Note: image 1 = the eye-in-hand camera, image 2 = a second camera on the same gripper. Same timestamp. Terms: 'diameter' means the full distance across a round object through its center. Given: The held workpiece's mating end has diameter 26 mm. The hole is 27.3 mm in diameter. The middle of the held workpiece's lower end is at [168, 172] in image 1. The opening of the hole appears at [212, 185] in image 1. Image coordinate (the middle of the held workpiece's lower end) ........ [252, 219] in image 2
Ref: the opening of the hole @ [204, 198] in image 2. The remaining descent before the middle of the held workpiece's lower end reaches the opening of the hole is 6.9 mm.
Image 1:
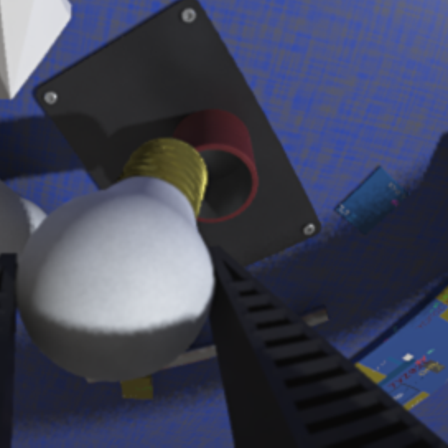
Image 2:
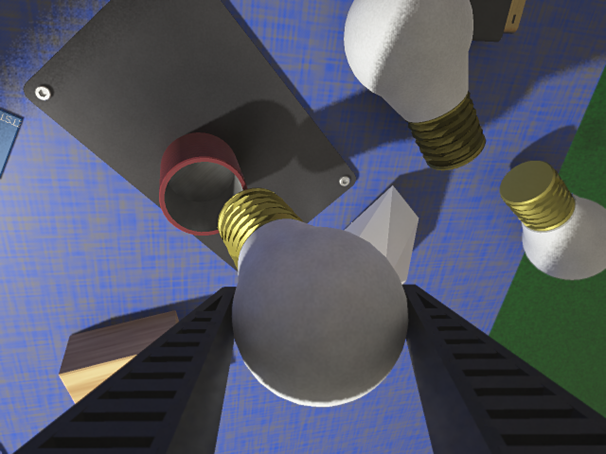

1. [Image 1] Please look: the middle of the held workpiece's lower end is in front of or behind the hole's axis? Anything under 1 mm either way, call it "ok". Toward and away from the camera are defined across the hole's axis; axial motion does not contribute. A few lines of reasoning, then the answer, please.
Image 1: leading end at [168, 172], hole at [212, 185]
Image 2: leading end at [252, 219], hole at [204, 198]
Let g be the gap along the axis, d the offset away from image 1's camera, and s the offset to the right in image 1
s ≈ -14.4 mm
In image 1 it looks -4.7 mm out along the axis: 0.53 g + 0.84 d + 0.07 s = -4.7
In image 2 it looks 9.7 mm out along the axis: 0.42 g - 0.9 d + 0.08 s = 9.7
Solving: g = 7.0 mm, d = -8.8 mm
Final answer: in front
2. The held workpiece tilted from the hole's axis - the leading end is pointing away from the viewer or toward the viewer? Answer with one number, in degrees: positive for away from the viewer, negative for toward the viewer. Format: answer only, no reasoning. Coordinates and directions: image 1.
1
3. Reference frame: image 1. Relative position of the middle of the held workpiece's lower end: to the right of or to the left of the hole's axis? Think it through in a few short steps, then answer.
Leading end at [168, 172], hole at [212, 185]
Gap along the axis ≈ 6.9 mm
Pushed straight in, it lands at [169, 162]
Its miss has a component of 43.4 px to the left
Scale that way ≈ 3.02 px/mm
Offset = 43.4 / 3.02 = 14.4 mm
Final answer: left
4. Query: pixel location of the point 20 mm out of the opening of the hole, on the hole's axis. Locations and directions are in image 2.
[209, 225]
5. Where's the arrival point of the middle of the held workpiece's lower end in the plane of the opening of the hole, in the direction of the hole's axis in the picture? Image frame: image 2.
[249, 210]
